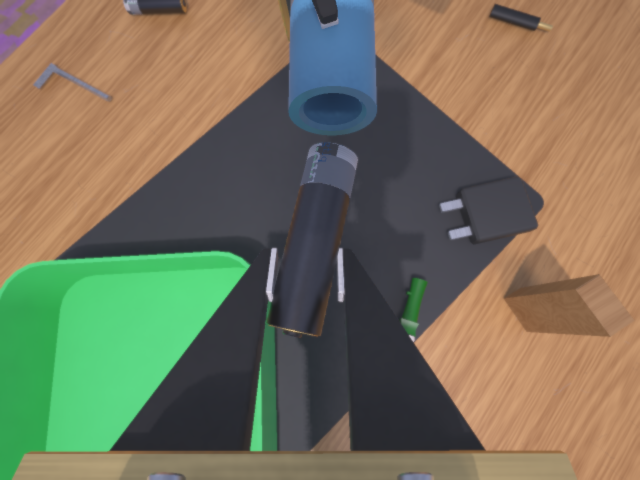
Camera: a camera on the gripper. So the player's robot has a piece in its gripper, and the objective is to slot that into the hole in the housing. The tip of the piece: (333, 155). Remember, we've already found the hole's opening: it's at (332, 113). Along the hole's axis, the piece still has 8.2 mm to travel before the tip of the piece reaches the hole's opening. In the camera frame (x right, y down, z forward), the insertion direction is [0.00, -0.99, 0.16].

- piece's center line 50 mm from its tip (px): (292, 330)
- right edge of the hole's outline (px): (362, 113)
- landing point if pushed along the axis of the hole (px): (333, 129)
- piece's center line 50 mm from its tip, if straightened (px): (334, 334)
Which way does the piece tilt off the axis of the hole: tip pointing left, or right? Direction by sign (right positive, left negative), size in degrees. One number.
12
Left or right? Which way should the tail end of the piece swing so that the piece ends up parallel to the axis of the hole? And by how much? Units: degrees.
right, 12°
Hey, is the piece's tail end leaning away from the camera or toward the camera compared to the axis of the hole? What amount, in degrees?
toward, 5°
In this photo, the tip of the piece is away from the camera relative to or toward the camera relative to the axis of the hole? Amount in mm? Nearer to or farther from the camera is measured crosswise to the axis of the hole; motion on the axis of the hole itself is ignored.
away, 8.1 mm
